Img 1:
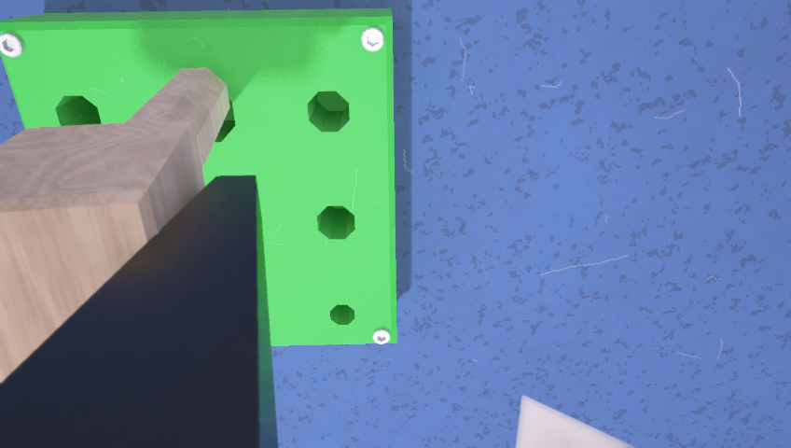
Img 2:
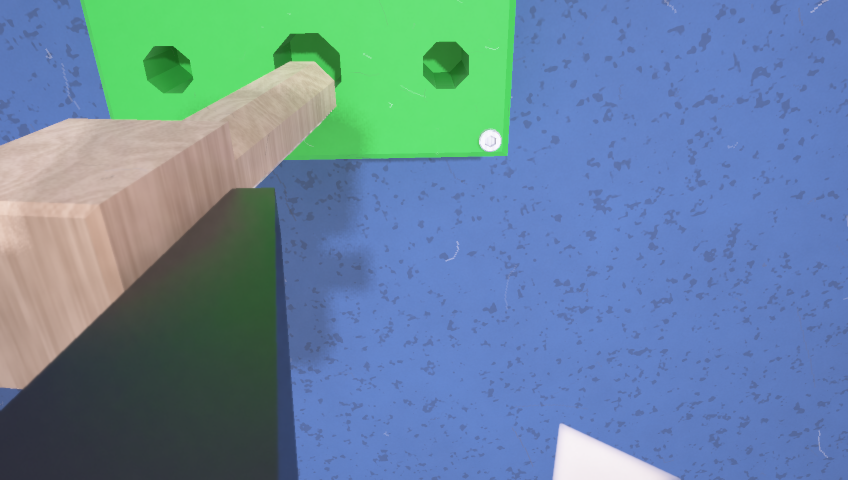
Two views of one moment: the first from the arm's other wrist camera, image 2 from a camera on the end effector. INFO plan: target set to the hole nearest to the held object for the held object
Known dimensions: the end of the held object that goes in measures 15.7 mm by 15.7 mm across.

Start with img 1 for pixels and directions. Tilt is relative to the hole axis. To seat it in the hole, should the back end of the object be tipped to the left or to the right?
left
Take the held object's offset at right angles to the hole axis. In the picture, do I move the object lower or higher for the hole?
Move it lower in the picture.
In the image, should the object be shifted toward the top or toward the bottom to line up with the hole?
Toward the bottom
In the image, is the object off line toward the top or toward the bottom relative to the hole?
Toward the top
